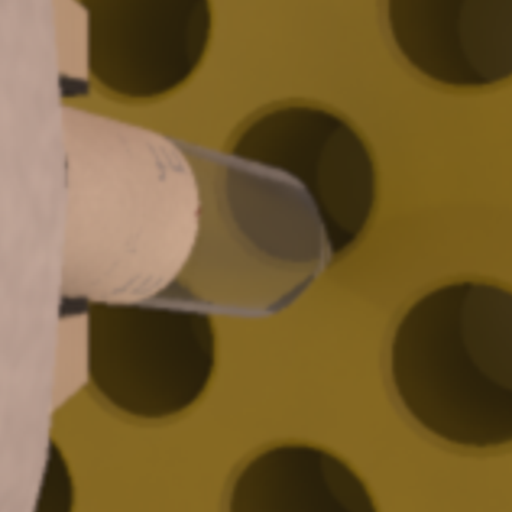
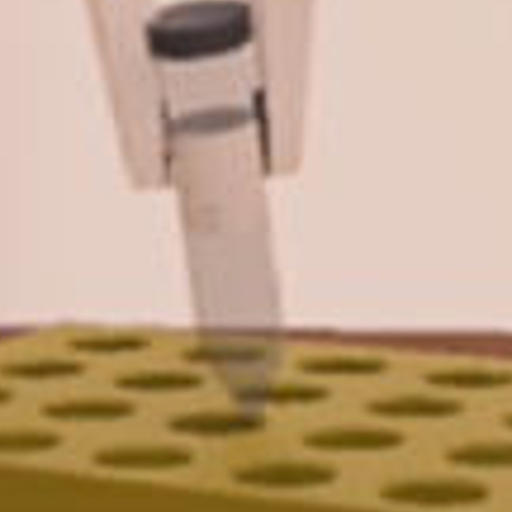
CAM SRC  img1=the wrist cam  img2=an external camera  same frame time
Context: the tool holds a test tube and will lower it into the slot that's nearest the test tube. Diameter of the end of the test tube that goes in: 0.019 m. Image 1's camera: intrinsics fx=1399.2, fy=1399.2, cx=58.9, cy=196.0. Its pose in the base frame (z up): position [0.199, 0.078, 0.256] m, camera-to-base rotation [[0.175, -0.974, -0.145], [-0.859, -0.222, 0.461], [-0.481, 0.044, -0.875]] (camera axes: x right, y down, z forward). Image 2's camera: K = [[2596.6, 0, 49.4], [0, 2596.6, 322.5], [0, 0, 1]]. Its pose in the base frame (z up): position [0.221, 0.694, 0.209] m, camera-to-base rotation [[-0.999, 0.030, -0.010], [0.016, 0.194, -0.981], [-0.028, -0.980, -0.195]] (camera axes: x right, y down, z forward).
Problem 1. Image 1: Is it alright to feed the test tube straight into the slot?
No. Swing the test tube's tail end 11° toward the bottom of the picture and 7° toward the viewer, pivoting on its tip. Shift the test tube 0.96 cm toward the top of the picture and 0.12 cm away from the viewer. Then push it straight in.
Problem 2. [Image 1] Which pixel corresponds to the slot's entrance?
[295, 185]
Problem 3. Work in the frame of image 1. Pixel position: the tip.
[315, 253]
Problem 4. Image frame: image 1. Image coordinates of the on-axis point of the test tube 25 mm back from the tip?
[220, 234]
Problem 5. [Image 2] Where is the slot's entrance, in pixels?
[216, 422]
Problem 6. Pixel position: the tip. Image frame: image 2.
[252, 413]
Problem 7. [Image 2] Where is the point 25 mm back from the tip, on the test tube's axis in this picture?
[237, 310]
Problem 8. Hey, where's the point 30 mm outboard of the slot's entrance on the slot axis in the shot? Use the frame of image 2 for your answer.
[214, 288]
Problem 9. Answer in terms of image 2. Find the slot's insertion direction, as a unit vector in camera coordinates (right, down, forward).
[0.03, 0.98, 0.19]
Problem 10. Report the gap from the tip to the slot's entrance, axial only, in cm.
0.06 cm
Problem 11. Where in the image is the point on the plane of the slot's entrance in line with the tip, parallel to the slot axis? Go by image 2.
[252, 416]
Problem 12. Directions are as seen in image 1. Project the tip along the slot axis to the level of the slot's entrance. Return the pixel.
[316, 253]
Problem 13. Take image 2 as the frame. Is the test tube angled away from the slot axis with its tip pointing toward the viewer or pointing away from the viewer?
away
